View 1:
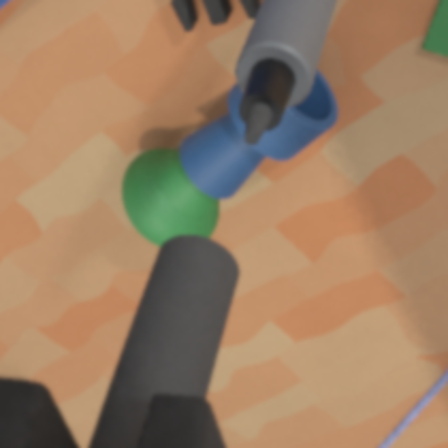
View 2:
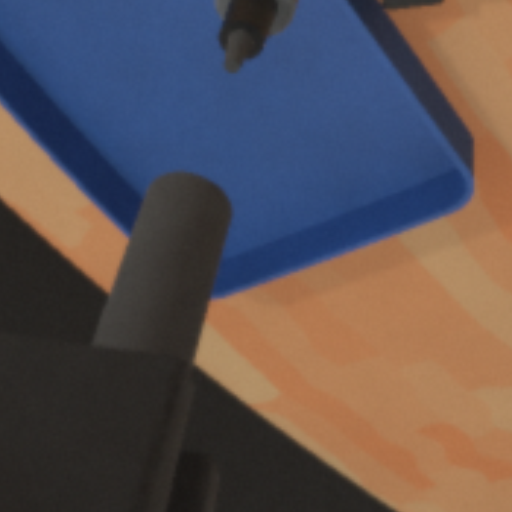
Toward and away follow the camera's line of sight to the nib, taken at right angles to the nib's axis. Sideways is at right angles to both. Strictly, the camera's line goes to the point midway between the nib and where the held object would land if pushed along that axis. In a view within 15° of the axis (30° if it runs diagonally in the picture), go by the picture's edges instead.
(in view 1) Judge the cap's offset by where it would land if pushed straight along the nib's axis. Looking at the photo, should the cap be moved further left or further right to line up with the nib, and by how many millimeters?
Further right, 1 mm

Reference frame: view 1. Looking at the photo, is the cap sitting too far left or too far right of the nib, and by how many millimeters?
Too far left, 1 mm

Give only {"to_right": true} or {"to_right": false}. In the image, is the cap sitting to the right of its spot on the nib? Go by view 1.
{"to_right": false}
